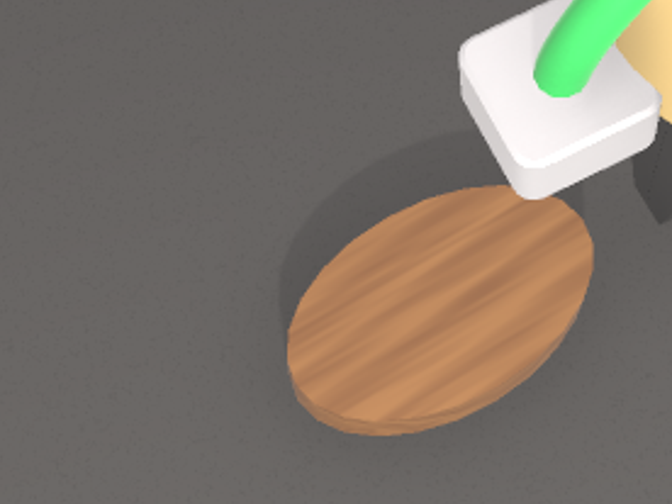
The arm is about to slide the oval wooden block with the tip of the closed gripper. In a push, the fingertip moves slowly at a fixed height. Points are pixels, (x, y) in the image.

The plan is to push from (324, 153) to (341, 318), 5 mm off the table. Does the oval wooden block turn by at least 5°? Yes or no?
Yes

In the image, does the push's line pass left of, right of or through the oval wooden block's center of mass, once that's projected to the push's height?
Left of it

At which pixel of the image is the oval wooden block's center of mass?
(441, 308)

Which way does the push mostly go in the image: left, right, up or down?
down
